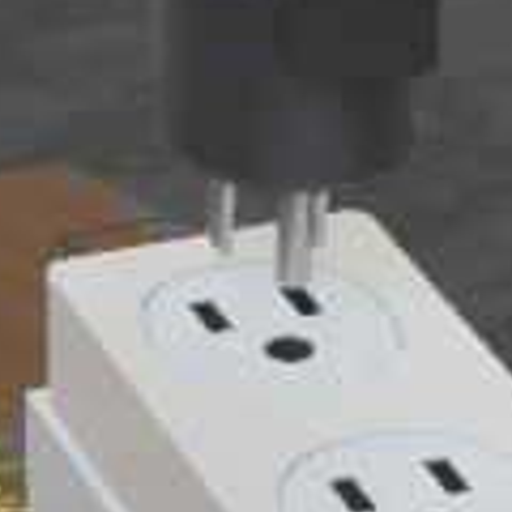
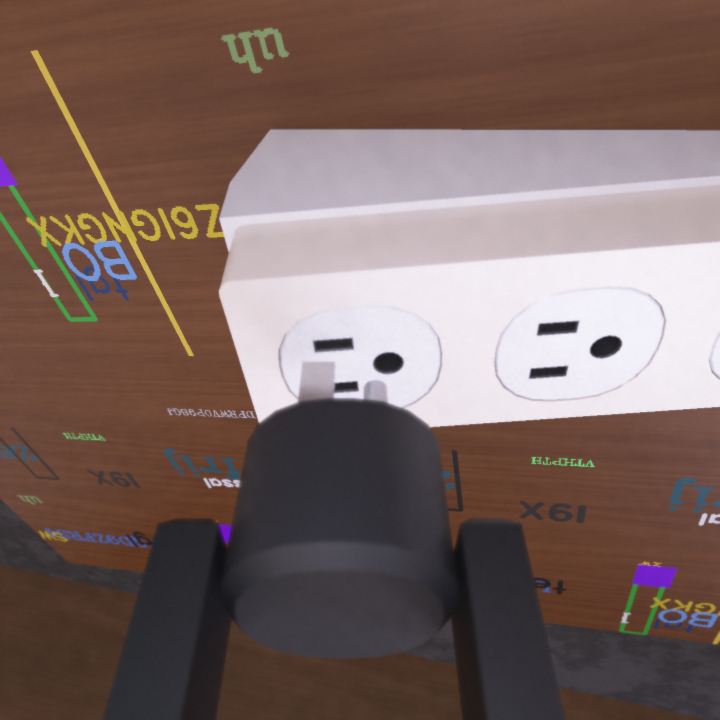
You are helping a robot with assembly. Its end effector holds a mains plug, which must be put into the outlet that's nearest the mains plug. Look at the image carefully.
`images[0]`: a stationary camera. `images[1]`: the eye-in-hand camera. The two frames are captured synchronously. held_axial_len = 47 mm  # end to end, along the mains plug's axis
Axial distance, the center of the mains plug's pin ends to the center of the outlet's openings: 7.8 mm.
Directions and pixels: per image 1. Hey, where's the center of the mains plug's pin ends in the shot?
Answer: [277, 260]
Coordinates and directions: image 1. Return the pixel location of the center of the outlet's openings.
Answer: [271, 326]
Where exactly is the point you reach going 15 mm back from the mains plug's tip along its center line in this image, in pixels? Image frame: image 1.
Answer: [283, 154]
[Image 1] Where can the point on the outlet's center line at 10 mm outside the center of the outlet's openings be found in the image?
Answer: [272, 258]
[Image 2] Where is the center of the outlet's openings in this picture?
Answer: [360, 365]
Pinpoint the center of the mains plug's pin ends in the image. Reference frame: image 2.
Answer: [346, 386]
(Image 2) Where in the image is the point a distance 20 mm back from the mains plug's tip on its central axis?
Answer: [343, 466]
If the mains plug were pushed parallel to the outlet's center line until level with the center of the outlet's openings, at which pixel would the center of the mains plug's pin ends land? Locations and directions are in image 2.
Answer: [345, 359]
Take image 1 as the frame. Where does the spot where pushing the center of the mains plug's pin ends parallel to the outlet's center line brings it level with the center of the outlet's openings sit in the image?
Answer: [276, 313]
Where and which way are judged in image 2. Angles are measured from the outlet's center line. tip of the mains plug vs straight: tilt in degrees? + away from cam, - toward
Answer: +2°
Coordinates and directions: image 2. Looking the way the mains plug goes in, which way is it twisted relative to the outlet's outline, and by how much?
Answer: Clockwise, 5°
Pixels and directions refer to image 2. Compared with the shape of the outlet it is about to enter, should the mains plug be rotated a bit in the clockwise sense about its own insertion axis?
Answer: No
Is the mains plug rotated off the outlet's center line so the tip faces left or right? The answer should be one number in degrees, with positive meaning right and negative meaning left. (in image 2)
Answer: 1
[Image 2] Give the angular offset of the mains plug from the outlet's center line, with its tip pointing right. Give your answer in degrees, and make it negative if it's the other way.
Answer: 1
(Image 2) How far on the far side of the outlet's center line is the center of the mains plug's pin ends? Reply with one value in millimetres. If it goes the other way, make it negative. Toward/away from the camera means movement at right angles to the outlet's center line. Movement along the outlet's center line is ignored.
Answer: -1.8
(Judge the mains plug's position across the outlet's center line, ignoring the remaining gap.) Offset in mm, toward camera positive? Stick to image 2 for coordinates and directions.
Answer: 1.8 mm
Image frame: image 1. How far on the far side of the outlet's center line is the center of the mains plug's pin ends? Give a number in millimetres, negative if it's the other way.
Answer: 3.6
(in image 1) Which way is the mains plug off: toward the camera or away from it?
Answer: Away from the camera, 3.6 mm.
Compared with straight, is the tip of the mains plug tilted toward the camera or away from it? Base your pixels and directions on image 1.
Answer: The tip is tilted 2° toward the camera.
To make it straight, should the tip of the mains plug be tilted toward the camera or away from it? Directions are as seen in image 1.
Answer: The tip should be tilted 2° away from the camera.
